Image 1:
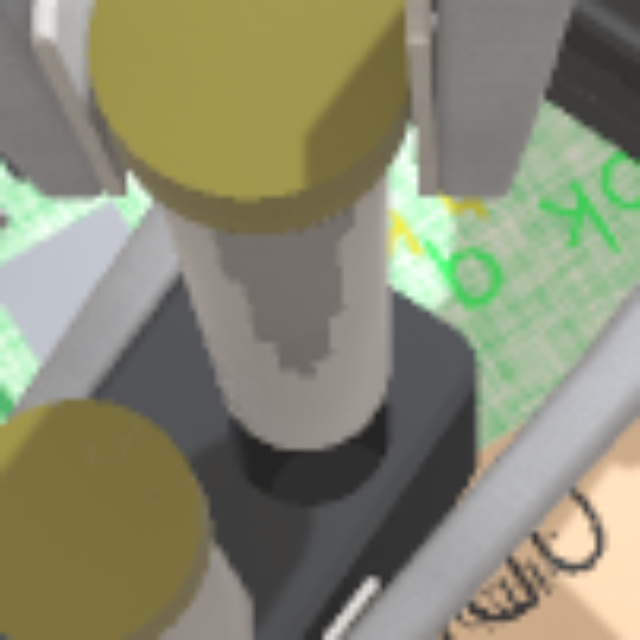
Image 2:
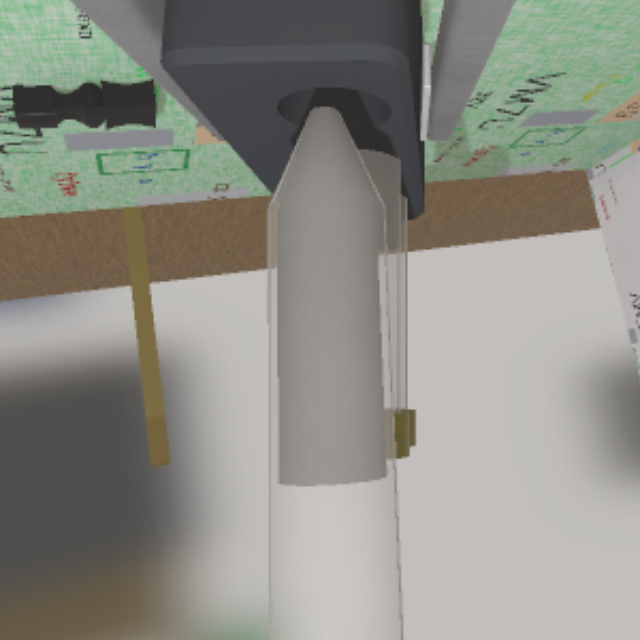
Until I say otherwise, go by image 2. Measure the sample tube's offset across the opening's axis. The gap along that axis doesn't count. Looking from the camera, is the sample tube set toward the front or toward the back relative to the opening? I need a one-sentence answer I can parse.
It is set toward the front.
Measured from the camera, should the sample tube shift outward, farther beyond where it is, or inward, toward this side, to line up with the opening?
Outward
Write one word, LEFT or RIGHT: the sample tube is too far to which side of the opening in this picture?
LEFT
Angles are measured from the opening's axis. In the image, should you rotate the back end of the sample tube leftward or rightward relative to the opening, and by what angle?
Leftward, 3°
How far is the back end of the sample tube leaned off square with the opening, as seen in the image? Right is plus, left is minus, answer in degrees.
3°
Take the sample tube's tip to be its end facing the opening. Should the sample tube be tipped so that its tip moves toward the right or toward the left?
Its tip should move toward the right.
